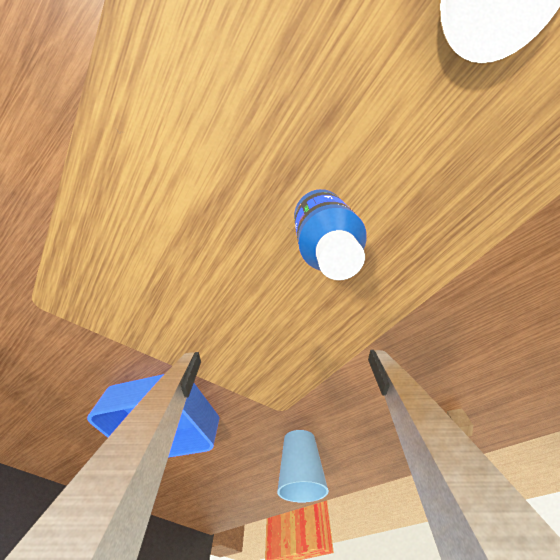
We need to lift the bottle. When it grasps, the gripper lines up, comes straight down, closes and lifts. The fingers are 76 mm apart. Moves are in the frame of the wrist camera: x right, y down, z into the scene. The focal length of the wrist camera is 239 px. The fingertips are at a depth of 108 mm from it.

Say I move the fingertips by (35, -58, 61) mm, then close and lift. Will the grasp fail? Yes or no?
No

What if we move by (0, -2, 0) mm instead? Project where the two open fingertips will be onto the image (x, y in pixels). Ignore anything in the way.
(200, 351) and (368, 349)

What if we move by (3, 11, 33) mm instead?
(224, 357) and (353, 355)

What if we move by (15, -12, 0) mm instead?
(234, 329) and (403, 326)

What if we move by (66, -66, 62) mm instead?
(321, 235) and (429, 233)
